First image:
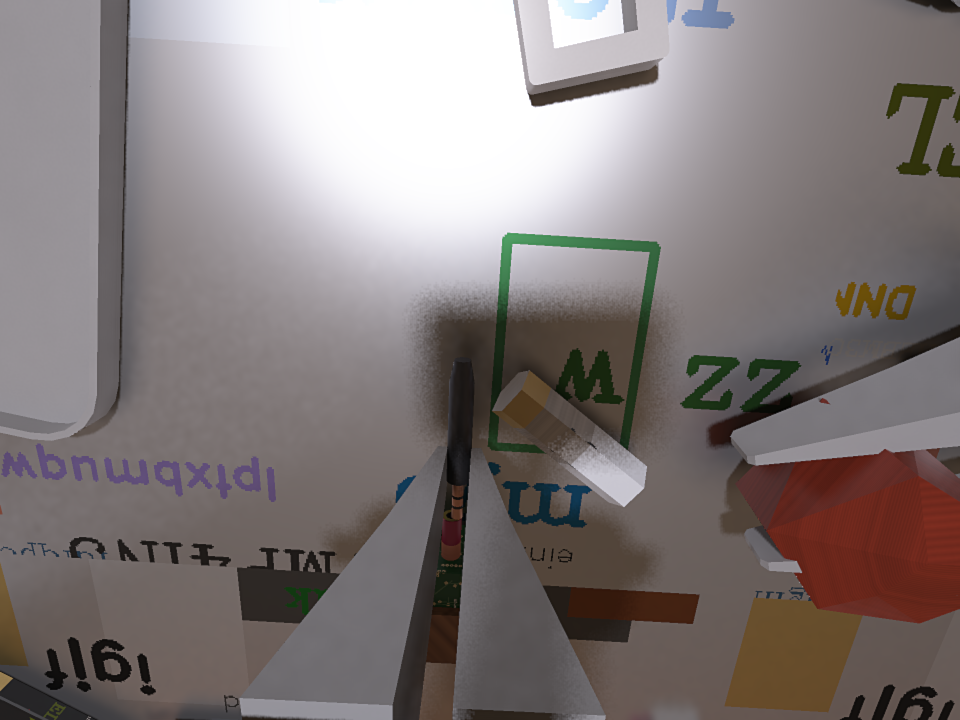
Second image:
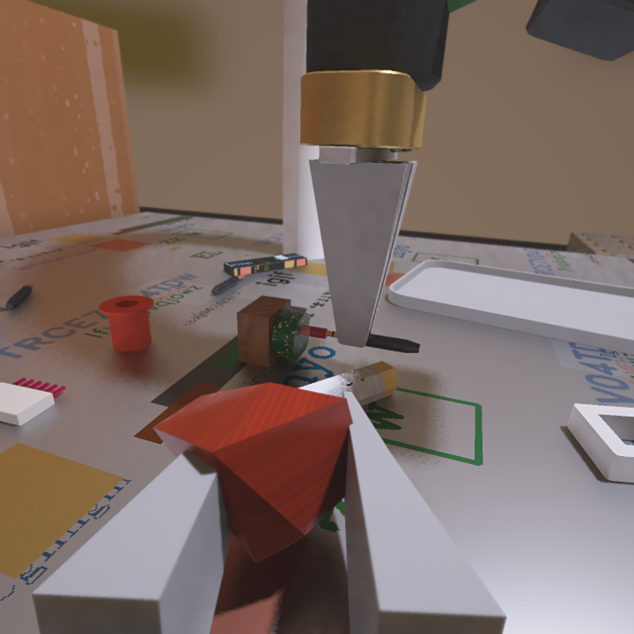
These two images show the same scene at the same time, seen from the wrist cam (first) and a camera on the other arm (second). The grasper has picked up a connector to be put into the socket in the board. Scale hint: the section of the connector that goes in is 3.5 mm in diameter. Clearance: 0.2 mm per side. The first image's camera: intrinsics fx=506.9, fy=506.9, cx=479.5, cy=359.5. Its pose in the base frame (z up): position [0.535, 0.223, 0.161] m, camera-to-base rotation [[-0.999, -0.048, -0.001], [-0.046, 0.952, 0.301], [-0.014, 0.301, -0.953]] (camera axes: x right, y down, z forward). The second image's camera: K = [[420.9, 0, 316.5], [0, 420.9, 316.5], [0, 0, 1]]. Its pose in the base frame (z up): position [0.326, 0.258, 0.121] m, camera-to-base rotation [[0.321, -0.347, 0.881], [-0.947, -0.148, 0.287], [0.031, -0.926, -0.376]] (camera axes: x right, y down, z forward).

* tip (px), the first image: [456, 517]
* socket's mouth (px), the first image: [452, 515]
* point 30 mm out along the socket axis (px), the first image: [454, 431]
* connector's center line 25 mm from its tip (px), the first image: [459, 447]
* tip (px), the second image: [325, 332]
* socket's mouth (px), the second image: [326, 333]
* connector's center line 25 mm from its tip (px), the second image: [368, 340]
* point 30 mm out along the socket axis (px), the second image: [377, 342]
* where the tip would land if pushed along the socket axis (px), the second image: [325, 332]
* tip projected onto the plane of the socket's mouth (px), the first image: [456, 518]
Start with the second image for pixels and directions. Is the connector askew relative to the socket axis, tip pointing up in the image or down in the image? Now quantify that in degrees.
0°
